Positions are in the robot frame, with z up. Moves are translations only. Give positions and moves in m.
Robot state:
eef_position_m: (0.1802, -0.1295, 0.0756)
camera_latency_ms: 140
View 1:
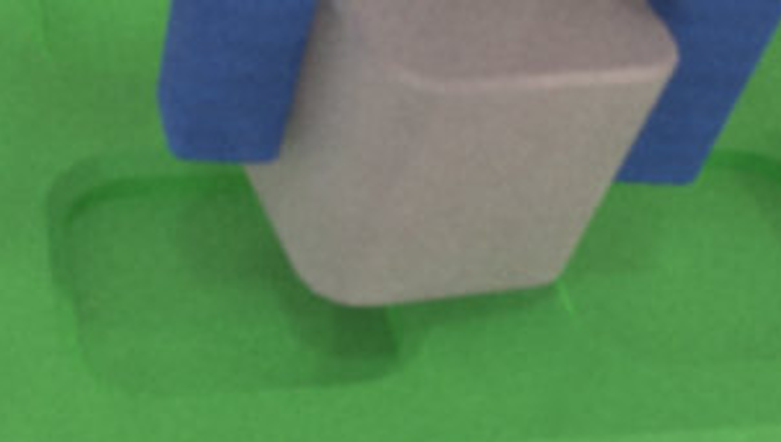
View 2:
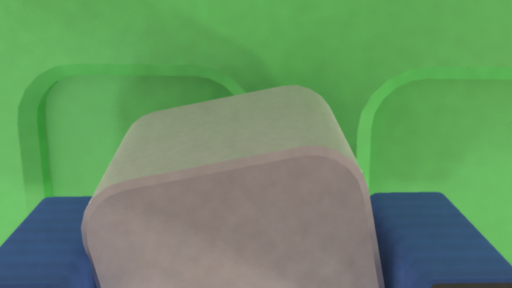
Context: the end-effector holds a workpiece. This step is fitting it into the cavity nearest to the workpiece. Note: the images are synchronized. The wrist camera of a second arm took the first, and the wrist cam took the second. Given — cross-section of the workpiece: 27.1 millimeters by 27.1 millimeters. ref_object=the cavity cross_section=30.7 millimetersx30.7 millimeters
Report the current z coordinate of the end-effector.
0.0756 m
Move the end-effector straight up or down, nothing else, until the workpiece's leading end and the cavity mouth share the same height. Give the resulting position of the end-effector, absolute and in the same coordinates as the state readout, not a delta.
(0.1802, -0.1295, 0.0704)
